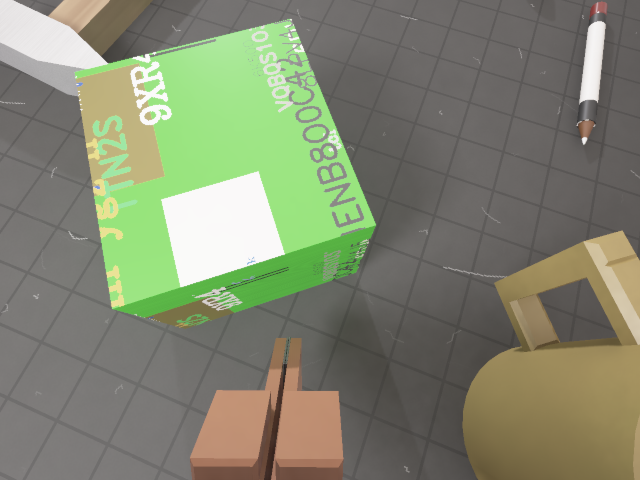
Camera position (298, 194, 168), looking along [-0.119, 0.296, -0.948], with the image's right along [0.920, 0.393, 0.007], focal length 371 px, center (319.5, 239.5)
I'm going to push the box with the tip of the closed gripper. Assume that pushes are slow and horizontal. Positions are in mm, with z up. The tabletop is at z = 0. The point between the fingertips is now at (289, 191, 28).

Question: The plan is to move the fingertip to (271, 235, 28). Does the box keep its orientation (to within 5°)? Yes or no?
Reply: No

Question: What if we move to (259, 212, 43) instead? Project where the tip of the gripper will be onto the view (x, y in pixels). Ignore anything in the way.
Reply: (235, 267)

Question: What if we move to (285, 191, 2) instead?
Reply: (286, 359)
